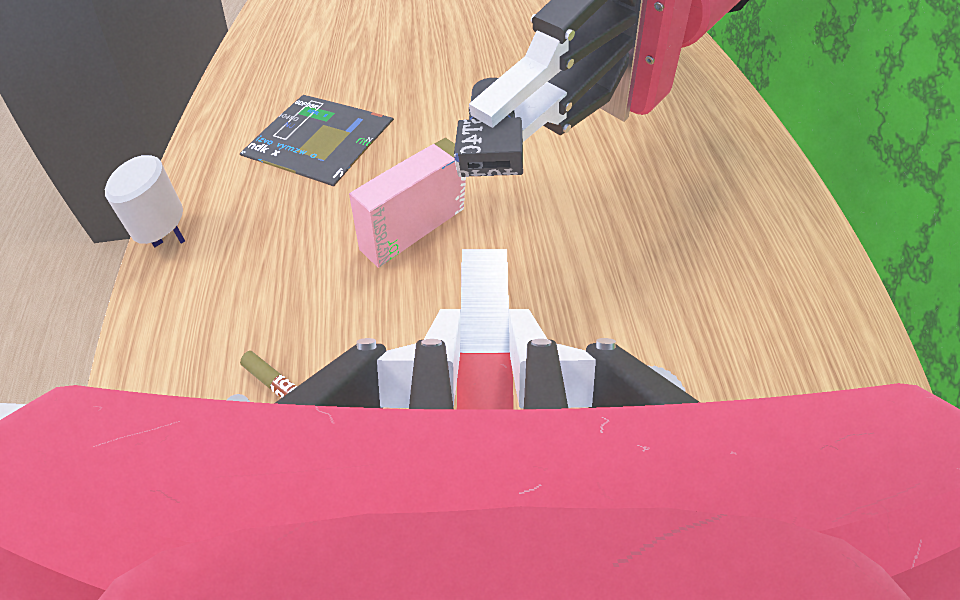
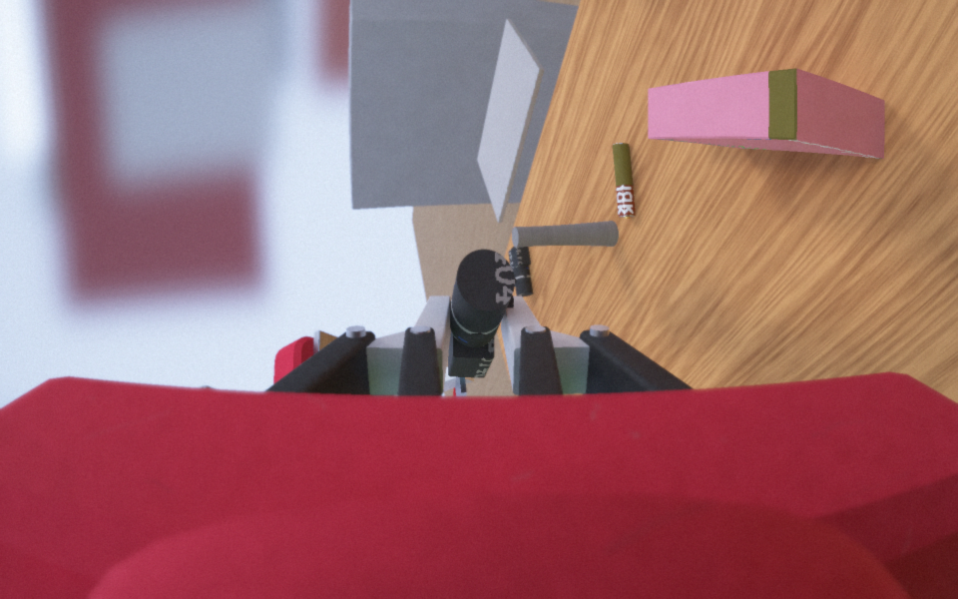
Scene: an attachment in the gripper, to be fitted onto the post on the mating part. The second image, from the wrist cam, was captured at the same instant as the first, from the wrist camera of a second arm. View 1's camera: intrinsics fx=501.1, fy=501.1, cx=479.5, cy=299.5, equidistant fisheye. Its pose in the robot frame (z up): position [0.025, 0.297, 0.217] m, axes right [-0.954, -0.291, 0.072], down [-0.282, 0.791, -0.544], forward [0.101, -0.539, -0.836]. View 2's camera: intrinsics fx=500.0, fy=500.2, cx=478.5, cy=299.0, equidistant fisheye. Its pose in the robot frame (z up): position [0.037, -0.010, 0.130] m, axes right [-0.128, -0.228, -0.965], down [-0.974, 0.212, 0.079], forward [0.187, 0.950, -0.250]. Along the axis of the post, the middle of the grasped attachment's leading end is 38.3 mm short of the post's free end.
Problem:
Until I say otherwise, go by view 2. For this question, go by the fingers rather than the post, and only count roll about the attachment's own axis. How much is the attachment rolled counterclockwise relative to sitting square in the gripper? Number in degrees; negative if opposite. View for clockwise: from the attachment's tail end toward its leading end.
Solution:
0

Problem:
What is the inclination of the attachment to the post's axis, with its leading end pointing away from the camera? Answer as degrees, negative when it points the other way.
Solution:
2

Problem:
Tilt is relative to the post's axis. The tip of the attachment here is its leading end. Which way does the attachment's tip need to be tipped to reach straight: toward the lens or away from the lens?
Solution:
Toward the lens, by 2°.

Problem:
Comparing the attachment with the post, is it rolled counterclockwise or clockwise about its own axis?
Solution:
Clockwise

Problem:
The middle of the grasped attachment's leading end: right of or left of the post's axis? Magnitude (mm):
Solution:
0.3 mm right

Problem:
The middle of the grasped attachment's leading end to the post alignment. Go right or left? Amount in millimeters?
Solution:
0.3 mm left

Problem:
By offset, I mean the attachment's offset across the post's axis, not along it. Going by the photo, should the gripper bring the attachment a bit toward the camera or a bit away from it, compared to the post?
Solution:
A bit away from the camera, 1.9 mm.

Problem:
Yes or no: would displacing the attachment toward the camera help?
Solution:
No

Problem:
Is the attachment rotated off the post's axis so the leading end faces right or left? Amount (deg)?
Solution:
4 degrees left

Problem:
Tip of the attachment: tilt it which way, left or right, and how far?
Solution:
4° to the right
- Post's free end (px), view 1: x=484, y=251
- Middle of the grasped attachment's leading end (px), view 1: x=488, y=164
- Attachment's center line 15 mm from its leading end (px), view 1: x=490, y=138
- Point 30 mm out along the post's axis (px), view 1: x=484, y=181
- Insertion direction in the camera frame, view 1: [0.00, 0.89, -0.45]
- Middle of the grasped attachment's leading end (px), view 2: x=466, y=343
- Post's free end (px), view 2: x=462, y=375
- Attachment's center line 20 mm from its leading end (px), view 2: x=473, y=319
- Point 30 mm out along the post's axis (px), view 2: x=465, y=347
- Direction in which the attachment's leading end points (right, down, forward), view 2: [-0.13, 0.44, 0.89]
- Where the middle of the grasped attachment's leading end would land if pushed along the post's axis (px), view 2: x=462, y=380
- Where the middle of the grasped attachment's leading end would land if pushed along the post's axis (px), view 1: x=490, y=251
